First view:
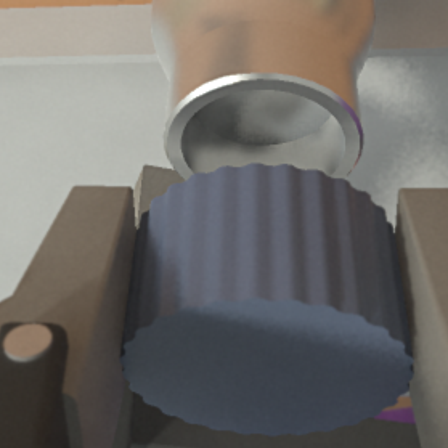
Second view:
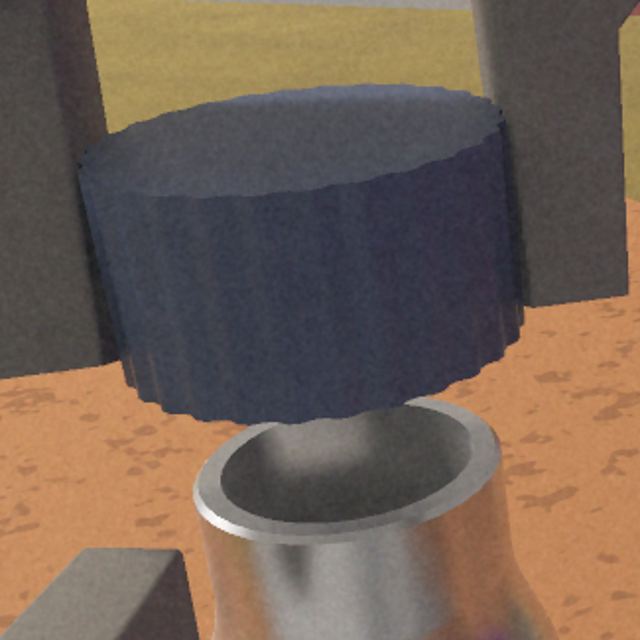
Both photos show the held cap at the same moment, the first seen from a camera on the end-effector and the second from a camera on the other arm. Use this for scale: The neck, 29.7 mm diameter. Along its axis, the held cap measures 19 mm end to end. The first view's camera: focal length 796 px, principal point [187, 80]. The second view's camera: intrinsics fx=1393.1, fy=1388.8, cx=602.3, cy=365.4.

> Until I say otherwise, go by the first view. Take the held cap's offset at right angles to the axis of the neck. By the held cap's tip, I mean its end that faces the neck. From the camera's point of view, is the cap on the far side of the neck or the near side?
The far side
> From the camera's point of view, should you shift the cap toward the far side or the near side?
The near side
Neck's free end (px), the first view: [262, 148]
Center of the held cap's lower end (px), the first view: [263, 245]
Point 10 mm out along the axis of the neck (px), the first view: [262, 202]
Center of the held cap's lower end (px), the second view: [328, 335]
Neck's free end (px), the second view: [348, 458]
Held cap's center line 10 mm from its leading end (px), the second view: [311, 231]
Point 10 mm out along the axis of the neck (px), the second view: [333, 365]
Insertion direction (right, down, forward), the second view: [0.07, 0.91, 0.41]
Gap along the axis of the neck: 14.6 mm
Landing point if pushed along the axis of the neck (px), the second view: [350, 476]
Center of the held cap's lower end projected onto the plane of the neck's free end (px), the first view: [263, 165]
